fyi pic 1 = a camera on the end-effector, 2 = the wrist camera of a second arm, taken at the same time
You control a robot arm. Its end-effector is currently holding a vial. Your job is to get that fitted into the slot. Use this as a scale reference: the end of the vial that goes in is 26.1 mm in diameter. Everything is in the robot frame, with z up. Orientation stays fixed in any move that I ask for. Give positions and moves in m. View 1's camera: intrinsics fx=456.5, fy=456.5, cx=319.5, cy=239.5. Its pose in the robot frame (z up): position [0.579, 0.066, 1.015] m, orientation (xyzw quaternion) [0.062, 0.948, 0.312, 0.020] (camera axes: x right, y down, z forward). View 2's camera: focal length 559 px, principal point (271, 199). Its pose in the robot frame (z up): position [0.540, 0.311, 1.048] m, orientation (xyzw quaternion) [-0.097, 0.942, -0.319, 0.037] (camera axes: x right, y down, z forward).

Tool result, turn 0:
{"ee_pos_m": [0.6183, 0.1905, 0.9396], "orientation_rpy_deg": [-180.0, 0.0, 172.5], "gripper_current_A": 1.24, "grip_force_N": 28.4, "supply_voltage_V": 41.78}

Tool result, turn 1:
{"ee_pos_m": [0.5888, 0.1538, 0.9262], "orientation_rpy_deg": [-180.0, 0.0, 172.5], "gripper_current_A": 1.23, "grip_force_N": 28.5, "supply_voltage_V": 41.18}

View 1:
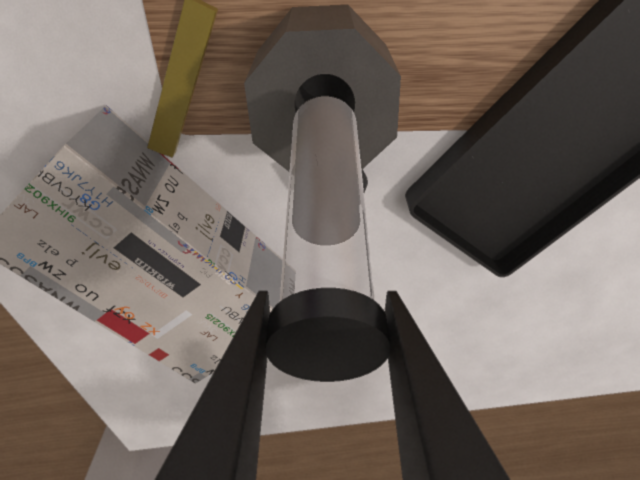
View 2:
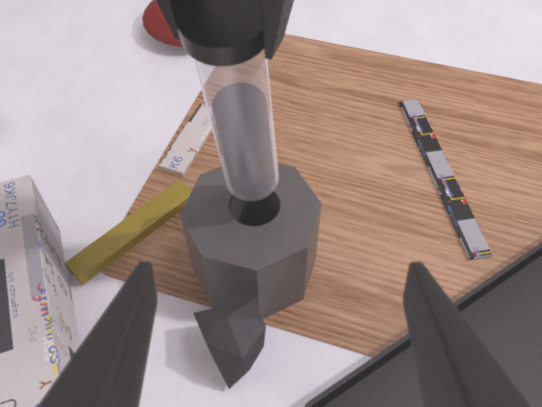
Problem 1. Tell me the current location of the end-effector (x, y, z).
[0.5888, 0.1538, 0.9262]
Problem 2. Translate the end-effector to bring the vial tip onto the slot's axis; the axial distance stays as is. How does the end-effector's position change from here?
[-0.0002, -0.0004, 0.0000]
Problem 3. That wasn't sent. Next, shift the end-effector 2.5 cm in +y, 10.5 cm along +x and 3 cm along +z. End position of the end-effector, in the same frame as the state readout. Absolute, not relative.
[0.6938, 0.1788, 0.9562]
